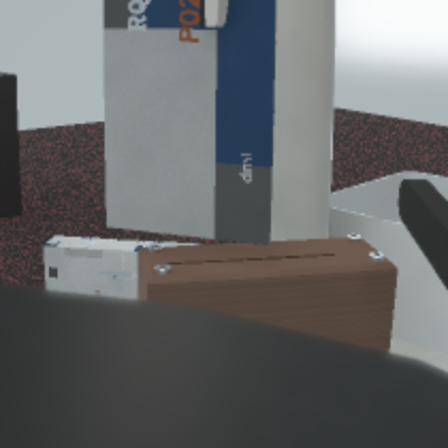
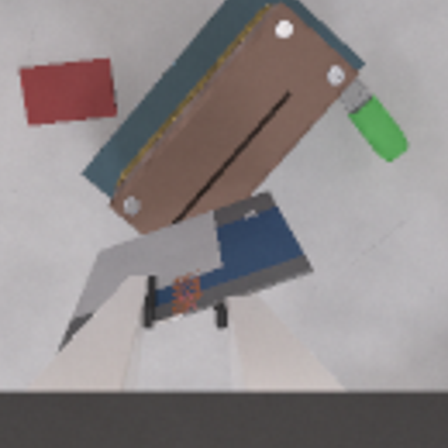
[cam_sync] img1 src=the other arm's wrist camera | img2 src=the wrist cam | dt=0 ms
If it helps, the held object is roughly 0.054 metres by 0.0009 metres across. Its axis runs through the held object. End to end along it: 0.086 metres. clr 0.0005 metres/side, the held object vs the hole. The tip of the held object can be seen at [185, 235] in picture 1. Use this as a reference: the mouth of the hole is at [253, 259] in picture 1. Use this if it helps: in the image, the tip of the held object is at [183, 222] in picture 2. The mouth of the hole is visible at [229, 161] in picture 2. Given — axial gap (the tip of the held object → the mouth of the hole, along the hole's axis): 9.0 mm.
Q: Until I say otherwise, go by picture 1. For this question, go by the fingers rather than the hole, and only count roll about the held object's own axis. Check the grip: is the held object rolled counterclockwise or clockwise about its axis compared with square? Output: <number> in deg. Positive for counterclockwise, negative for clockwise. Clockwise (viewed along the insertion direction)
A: 20

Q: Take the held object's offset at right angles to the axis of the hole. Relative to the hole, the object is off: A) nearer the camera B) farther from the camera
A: A

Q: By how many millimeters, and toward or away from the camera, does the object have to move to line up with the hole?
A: 4.9 mm away from the camera.

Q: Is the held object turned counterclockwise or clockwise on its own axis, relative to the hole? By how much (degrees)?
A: 29° clockwise

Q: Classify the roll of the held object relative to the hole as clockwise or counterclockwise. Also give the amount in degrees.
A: 29° clockwise
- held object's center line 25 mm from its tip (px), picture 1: [185, 156]
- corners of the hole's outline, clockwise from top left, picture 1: [168, 262], [331, 253], [333, 255], [169, 264]
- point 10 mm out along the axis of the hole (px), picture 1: [253, 229]
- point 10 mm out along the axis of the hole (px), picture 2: [231, 166]
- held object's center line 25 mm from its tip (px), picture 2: [183, 242]
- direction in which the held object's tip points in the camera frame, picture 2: [0.00, -0.25, 0.97]
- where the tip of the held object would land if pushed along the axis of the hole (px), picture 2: [183, 216]
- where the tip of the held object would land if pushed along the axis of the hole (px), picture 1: [185, 263]
